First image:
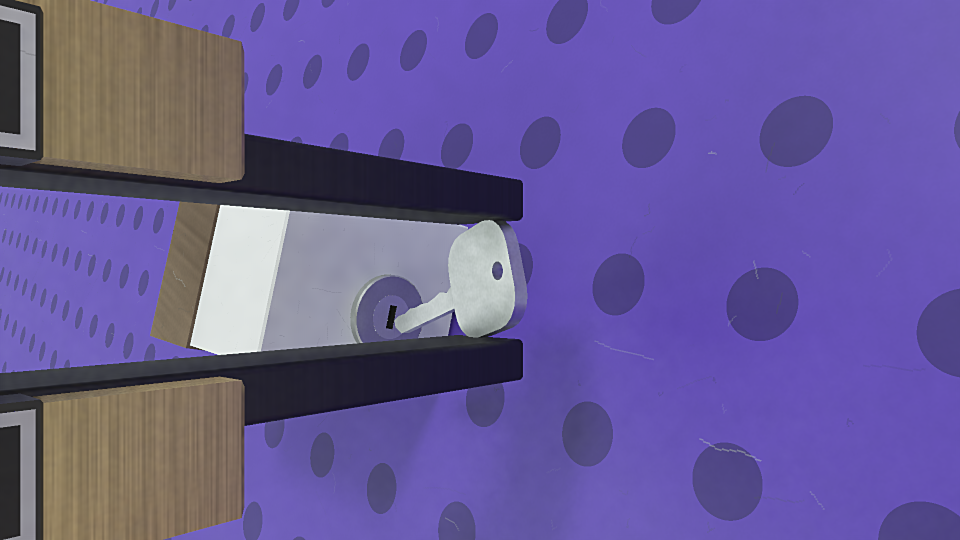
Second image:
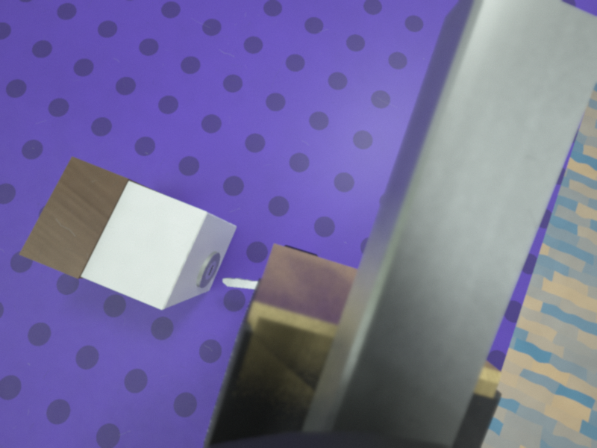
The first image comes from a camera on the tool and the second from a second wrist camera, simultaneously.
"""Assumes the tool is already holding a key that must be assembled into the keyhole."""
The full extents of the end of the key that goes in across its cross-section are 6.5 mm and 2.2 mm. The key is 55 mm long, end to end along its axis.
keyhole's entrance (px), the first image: (391, 317)
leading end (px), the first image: (398, 323)
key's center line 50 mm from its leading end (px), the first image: (502, 270)
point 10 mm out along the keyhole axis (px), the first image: (412, 320)
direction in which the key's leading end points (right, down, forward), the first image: [-0.54, 0.27, 0.80]
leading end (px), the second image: (223, 280)
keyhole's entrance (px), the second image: (210, 270)
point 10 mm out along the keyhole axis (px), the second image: (225, 276)
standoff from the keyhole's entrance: 11 mm
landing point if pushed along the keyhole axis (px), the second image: (206, 273)
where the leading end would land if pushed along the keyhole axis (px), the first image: (374, 319)

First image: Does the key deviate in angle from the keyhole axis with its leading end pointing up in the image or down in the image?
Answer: down

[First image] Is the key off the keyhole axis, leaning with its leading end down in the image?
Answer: yes

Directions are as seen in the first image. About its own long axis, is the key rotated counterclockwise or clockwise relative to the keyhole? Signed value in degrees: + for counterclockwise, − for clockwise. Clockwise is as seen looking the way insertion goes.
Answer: 11

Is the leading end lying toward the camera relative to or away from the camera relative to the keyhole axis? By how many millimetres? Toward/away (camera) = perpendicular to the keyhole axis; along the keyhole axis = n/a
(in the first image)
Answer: toward, 5 mm

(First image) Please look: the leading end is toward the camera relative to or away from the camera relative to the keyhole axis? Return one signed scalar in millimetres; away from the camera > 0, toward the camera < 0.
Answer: -5

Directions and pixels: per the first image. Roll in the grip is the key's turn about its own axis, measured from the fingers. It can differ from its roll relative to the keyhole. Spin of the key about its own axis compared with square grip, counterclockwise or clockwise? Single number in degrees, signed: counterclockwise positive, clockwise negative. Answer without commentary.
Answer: 1

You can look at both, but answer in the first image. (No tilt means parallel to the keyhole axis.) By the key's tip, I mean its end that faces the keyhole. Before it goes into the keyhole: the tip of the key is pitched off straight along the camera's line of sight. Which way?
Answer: Away from the lens

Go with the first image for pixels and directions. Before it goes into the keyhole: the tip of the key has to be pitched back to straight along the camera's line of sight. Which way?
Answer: Toward the lens

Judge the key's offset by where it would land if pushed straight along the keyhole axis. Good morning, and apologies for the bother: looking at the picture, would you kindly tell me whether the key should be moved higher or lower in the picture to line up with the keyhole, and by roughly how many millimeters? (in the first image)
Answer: Higher, by 1 mm

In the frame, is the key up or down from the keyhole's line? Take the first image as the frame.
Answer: It's down from the line in the frame.

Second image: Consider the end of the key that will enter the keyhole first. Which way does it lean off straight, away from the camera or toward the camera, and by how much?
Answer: Away from the camera, 15°

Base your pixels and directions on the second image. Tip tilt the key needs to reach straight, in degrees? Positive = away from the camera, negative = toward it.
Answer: -15°
